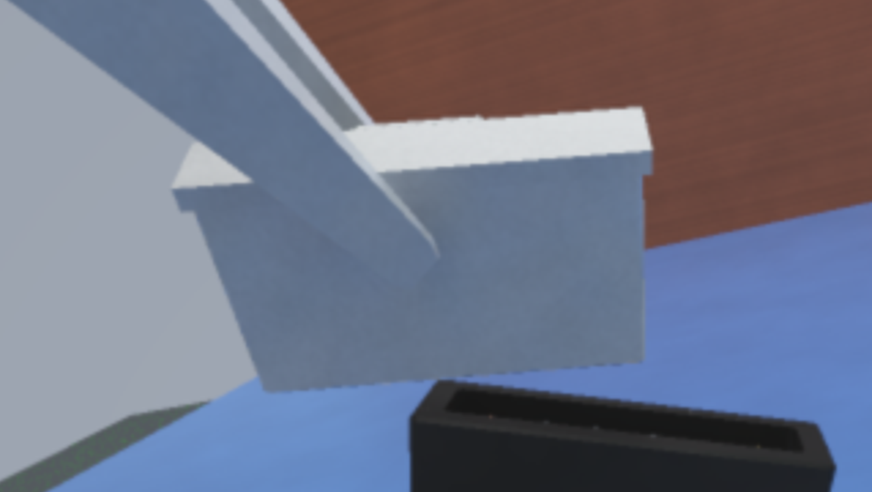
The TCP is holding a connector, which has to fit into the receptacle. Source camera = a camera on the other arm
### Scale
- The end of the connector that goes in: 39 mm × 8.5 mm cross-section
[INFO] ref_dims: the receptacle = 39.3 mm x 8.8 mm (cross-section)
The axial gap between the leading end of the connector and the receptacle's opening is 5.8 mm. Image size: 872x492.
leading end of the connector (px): (456, 356)
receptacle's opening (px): (626, 419)
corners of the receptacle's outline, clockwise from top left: (457, 387), (796, 427), (805, 453), (442, 411)
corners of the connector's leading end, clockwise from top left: (275, 348), (638, 318), (646, 363), (263, 395)
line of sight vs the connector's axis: 58°
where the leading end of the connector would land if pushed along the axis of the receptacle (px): (455, 410)
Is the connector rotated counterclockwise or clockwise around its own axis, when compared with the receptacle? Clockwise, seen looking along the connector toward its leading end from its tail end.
counterclockwise
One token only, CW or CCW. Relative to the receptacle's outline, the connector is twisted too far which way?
CCW
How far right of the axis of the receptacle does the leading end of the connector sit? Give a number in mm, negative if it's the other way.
-18.6
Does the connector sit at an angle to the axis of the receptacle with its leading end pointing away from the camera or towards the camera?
away
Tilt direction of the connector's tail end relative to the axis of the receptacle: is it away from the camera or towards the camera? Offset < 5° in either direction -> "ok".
towards
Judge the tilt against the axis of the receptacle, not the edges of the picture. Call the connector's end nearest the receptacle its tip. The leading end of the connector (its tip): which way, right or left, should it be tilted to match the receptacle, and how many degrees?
Left, 9°
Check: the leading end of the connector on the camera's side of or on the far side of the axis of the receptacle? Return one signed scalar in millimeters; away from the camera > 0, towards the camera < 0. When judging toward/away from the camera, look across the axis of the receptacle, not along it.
-2.0
